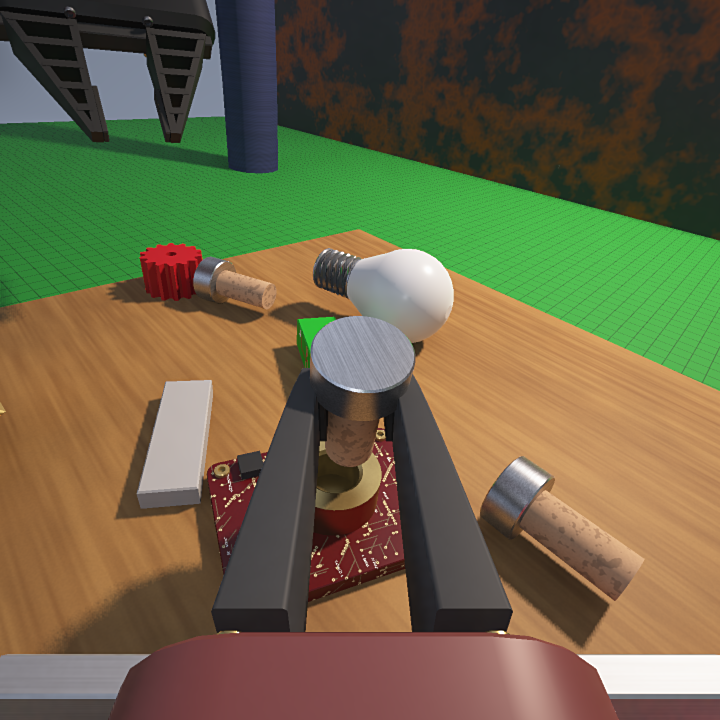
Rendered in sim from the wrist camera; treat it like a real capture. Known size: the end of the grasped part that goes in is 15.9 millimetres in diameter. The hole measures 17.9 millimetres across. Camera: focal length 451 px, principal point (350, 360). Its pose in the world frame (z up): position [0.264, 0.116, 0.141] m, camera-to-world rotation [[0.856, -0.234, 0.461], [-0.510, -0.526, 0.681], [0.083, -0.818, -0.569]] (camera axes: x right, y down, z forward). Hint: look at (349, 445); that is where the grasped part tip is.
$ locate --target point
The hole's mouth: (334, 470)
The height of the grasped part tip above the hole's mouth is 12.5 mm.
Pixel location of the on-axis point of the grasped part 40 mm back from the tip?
(361, 364)

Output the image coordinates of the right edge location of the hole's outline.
(359, 472)

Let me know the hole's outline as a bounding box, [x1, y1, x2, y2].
[308, 451, 359, 490]

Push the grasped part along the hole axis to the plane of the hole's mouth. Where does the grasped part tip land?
(346, 471)

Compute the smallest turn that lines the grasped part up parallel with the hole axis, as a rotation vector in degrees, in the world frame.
[-11, 6, 0]

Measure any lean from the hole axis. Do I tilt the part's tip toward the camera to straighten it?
Yes.

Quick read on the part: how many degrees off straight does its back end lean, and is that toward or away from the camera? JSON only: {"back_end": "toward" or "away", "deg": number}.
{"back_end": "toward", "deg": 13}

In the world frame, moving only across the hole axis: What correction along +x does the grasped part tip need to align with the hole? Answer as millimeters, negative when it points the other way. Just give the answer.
-3

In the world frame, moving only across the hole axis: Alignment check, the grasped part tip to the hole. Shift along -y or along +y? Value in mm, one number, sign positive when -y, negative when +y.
-2
